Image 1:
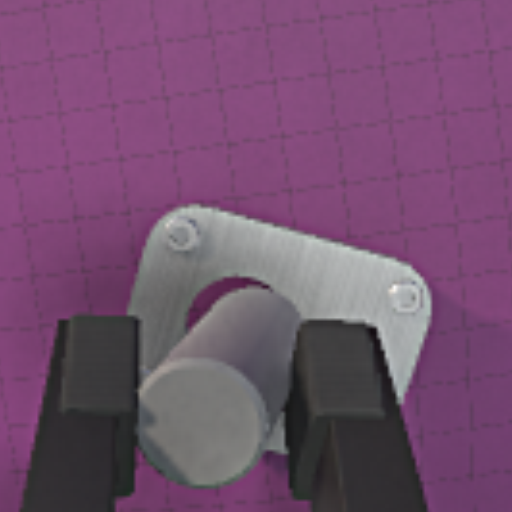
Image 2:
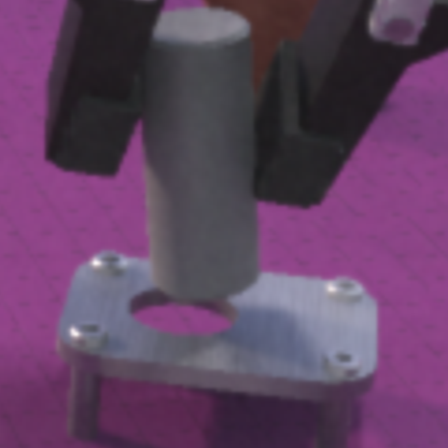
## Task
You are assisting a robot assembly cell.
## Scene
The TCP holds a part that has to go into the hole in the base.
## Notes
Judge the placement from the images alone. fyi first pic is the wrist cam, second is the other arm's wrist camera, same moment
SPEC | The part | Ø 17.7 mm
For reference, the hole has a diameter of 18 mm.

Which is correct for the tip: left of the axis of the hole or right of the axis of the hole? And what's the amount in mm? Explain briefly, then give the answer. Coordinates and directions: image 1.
Tip at (255, 338), hole at (237, 327)
Gap along the axis ≈ 5.7 mm
Pushed straight in, it lands at (256, 329)
Its miss has a component of 18.7 px right
Scale that way ≈ 5.83 px/mm
Offset = 18.7 / 5.83 = 3.2 mm
=> Right, 3.2 mm

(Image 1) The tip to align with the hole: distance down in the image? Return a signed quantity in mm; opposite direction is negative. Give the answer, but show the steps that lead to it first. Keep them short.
Tip at (255, 338), hole at (237, 327)
Gap along the axis ≈ 5.7 mm
Pushed straight in, it lands at (256, 329)
Its miss has a component of 1.0 px down in the image
Scale that way ≈ 5.65 px/mm
Offset = 1.0 / 5.65 = 0.2 mm
=> -0.2

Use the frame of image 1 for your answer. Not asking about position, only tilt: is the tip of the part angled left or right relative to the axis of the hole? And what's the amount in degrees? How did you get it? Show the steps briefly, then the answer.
Tip at (255, 338)
30 mm back along its center line: (218, 394)
If it were straight, that would be at (249, 396)
The difference has a component of 31.1 px left
At about 7.33 px/mm, that's 31.1 / 7.33 = 4.2 mm
Its tail end leans asin(4.2 / 30) = 8° that way, so its tip points right
=> Right, 8°
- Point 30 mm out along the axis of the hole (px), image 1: (228, 381)
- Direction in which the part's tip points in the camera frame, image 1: [0.36, -0.08, 0.93]
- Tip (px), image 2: (206, 279)
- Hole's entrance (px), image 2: (183, 310)
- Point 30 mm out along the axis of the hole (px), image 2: (199, 137)
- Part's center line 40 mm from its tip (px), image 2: (193, 44)
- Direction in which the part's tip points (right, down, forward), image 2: [0.08, 0.89, 0.46]
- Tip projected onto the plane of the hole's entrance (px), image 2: (202, 310)

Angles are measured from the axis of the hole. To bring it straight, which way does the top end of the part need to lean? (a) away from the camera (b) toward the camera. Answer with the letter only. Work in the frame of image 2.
a

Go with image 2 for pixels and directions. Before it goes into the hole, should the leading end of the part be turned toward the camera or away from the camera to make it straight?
toward
